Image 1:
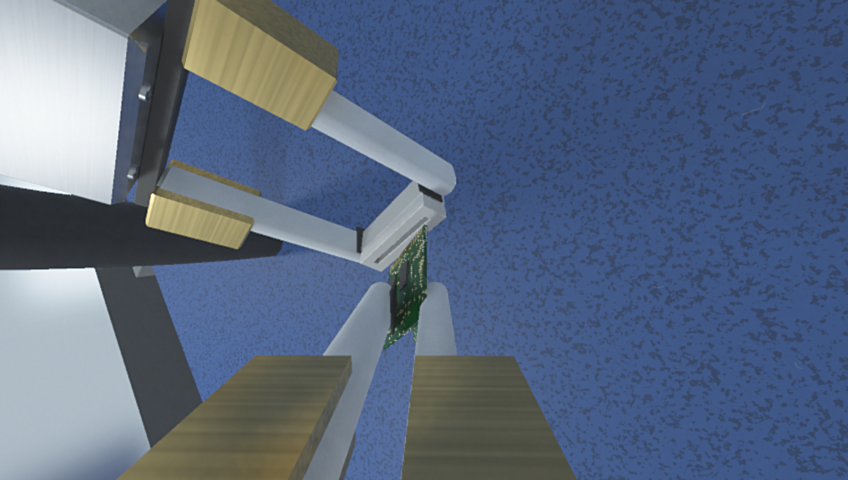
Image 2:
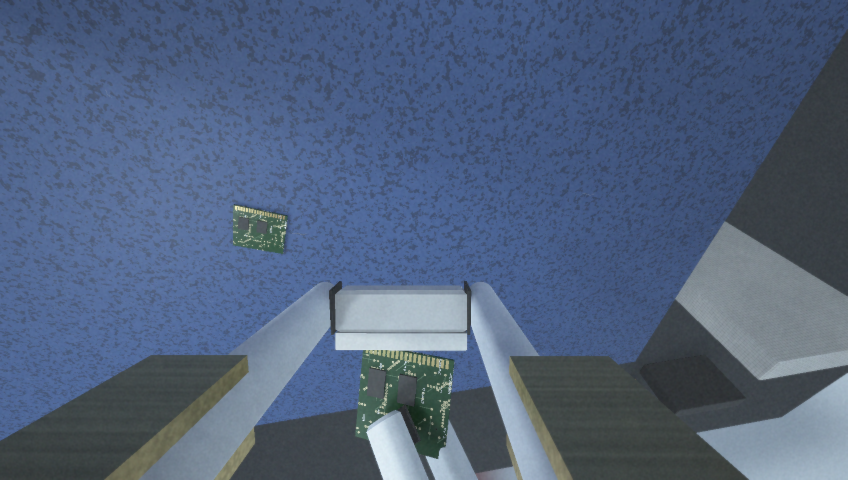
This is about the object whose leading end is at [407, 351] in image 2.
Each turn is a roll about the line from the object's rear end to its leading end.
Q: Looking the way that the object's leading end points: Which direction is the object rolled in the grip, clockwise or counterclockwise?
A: clockwise

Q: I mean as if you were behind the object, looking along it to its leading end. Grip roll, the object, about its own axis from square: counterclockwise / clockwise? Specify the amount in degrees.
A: clockwise, 28°

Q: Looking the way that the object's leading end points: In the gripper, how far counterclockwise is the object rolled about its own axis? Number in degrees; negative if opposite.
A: -28

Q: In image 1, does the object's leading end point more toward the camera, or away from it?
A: away
